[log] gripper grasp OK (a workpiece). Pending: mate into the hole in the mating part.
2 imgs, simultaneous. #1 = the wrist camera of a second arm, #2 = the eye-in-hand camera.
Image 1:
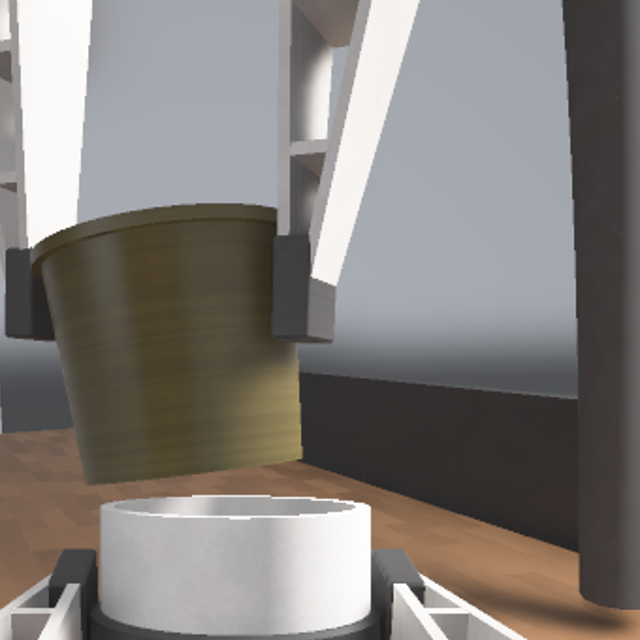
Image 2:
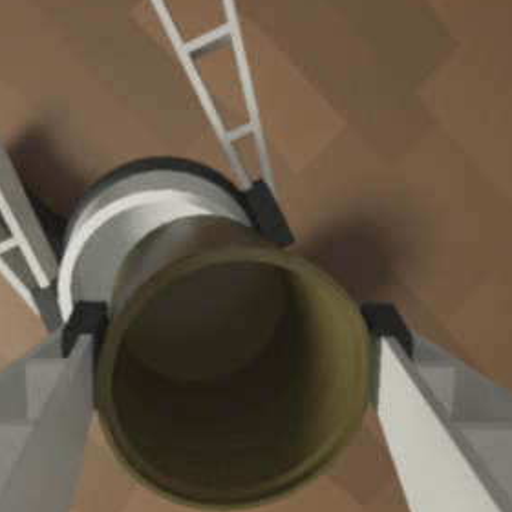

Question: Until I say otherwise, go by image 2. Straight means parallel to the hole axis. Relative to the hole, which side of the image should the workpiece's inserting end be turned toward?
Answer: Right
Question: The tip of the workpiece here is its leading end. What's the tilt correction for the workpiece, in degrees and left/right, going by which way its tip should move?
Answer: 7° right
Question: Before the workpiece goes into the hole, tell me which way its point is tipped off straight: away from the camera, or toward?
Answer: Away
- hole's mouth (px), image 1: [234, 505]
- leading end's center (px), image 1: [194, 471]
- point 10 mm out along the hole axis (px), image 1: [234, 441]
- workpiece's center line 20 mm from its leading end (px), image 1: [178, 346]
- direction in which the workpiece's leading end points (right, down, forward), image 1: [0.12, 0.99, 0.01]
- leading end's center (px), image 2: [200, 300]
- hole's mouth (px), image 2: [163, 291]
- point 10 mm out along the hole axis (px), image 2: [163, 311]
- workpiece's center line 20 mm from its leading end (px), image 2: [218, 341]
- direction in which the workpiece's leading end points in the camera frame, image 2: [-0.16, -0.21, 0.96]
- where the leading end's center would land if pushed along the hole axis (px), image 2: [199, 290]
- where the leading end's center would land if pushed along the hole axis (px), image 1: [194, 503]
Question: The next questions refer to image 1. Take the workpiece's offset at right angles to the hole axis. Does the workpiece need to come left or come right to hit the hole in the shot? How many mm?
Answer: Right, 6.4 mm
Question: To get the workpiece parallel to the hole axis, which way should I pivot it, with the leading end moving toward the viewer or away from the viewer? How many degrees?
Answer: away, 1°
